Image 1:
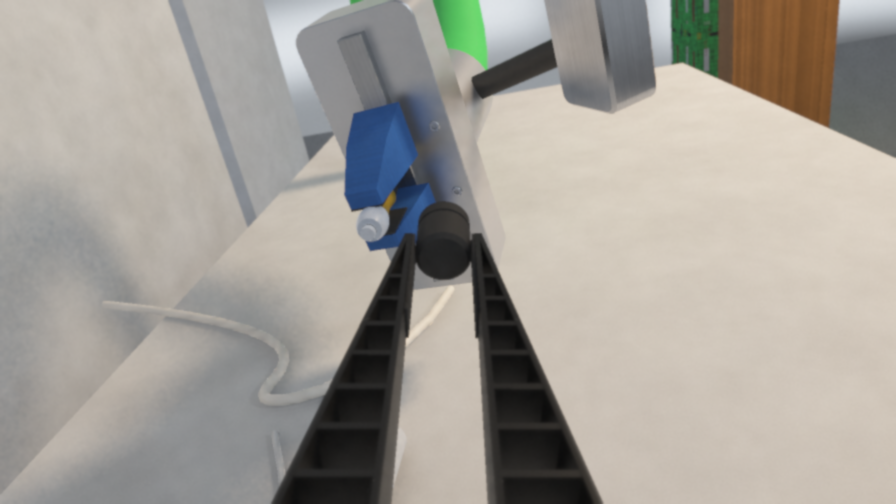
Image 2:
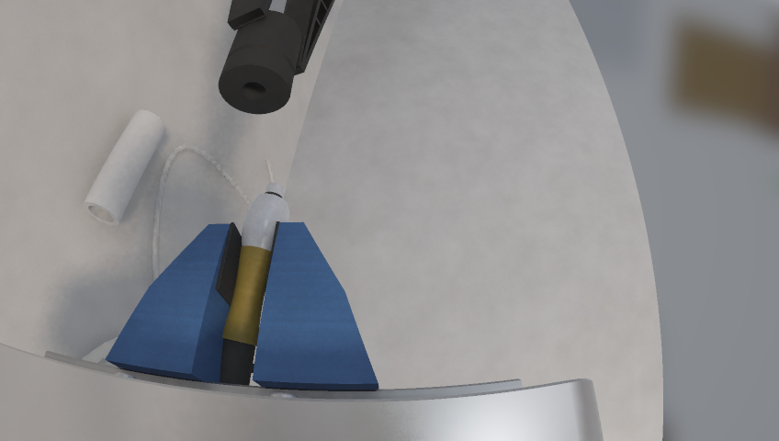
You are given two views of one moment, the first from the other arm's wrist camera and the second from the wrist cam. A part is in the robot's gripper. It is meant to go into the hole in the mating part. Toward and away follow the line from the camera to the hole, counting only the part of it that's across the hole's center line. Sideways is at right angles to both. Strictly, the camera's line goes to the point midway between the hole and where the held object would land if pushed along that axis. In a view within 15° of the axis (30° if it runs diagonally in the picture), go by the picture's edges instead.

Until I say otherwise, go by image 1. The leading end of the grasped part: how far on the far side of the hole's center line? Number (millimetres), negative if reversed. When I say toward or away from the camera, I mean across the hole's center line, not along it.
14.6
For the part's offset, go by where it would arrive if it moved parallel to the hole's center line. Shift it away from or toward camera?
Toward
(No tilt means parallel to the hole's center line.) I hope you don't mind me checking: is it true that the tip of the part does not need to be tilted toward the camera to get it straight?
Yes
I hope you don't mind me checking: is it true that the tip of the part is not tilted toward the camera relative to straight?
No
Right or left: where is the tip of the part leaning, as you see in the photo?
left
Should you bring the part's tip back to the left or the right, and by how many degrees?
The right, 3.5°
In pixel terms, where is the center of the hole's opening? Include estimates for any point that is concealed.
[443, 223]
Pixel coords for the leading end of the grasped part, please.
[367, 234]
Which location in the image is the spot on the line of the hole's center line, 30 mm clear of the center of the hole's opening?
[444, 188]
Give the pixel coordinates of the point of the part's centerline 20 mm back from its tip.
[375, 217]
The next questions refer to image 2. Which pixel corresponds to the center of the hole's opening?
[253, 91]
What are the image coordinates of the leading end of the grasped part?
[276, 187]
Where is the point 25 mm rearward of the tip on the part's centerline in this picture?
[255, 265]
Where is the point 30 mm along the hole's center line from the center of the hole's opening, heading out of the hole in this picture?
[230, 197]
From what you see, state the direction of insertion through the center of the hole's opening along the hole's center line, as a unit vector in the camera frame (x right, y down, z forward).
[-0.04, -0.91, 0.42]
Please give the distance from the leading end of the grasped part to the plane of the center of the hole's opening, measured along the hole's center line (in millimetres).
9.8 mm
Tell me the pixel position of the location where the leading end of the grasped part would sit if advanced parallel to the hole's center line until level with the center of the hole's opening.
[279, 160]
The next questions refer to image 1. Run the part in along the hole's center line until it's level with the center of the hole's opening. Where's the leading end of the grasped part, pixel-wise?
[364, 247]
